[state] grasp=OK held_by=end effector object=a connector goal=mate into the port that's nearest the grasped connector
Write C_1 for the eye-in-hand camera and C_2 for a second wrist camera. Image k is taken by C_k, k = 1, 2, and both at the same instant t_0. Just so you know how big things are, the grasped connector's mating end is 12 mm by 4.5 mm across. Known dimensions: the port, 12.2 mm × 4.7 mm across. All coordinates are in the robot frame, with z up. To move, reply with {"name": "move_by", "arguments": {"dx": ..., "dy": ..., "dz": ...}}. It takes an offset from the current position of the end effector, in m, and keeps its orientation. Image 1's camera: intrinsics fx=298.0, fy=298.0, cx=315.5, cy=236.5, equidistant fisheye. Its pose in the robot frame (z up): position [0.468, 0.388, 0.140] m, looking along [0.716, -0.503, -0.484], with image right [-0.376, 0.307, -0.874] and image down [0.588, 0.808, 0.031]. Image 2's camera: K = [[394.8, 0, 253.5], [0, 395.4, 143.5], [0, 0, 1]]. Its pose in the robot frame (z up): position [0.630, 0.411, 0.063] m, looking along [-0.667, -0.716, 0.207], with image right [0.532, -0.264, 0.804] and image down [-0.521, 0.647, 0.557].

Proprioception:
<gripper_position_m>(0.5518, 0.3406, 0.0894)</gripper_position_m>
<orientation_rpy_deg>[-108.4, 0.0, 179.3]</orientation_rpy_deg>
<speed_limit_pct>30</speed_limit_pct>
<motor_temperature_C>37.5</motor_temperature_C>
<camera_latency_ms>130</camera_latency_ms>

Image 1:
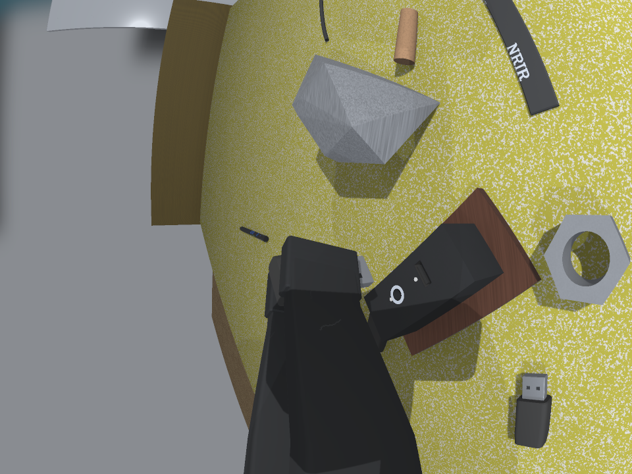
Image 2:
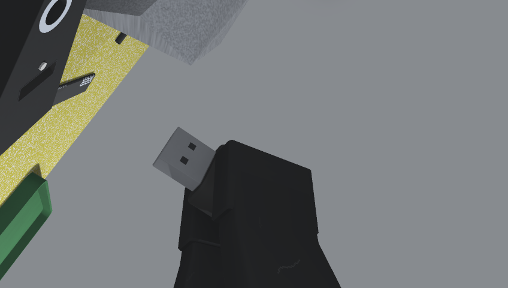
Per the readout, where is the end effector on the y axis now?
0.3406
